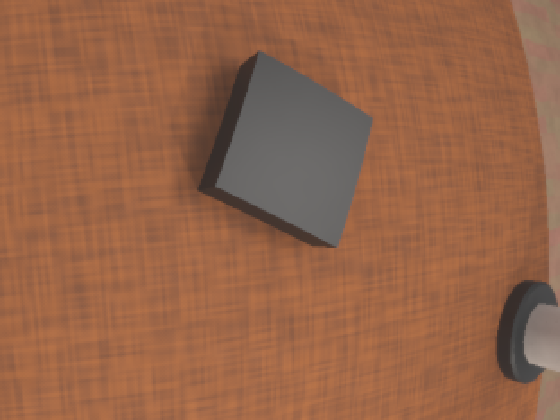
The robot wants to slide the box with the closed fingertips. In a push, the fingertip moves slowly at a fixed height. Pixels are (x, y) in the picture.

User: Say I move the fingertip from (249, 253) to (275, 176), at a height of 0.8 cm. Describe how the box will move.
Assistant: It slides along with almost no turn.

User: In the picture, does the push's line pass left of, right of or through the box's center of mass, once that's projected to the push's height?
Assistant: Through it

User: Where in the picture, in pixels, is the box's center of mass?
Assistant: (290, 152)

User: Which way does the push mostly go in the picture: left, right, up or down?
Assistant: up
